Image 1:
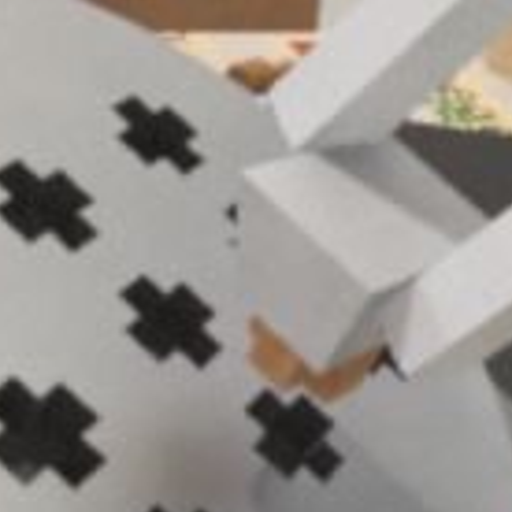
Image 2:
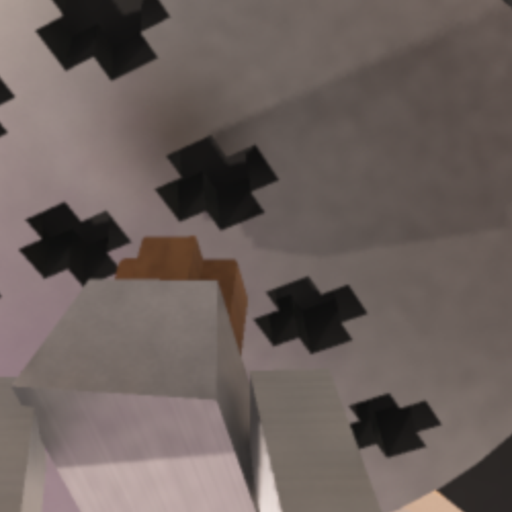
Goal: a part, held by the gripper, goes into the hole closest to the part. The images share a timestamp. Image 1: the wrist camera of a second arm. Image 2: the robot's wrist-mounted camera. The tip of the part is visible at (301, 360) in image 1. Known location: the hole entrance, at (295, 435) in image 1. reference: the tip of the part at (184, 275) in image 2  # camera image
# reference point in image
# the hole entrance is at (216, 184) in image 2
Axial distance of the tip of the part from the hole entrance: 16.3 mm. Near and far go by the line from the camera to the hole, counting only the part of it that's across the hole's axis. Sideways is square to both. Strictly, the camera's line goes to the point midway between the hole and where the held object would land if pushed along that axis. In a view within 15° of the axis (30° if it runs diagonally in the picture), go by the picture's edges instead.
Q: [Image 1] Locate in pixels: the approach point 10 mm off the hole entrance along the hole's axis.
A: (324, 406)
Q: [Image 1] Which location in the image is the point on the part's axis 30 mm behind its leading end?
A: (370, 223)
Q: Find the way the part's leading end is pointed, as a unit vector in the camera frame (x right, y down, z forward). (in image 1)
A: [-0.36, 0.63, 0.69]
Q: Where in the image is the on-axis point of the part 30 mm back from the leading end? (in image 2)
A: (149, 445)
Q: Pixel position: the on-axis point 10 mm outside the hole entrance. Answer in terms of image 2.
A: (219, 222)
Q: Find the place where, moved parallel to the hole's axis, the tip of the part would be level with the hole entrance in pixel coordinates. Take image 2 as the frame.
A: (181, 210)
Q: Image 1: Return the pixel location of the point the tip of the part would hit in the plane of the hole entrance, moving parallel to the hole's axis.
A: (256, 410)
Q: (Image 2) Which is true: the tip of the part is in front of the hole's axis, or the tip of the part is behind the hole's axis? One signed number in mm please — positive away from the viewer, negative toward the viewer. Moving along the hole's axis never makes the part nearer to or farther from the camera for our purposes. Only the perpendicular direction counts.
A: 5.7
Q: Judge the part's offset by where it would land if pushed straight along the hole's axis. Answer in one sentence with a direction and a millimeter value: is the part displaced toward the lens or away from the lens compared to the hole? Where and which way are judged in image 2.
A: It is displaced 5.7 mm away from the lens.
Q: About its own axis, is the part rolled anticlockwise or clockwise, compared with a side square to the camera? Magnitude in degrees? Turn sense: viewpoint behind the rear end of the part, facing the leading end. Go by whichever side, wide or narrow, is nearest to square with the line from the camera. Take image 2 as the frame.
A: Anticlockwise, 20.8°
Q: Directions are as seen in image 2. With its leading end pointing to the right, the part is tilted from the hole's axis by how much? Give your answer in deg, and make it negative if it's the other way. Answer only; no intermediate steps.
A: 11.3
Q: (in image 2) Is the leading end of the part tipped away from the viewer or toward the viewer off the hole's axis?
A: Toward
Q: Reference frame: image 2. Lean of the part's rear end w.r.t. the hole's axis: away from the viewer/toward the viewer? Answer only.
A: Away
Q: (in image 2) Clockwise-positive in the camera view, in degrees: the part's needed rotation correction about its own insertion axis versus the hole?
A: -16.6°
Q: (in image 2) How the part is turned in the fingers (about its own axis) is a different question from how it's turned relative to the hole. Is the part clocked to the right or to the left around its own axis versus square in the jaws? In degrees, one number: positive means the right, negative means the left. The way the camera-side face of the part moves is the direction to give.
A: -13.5
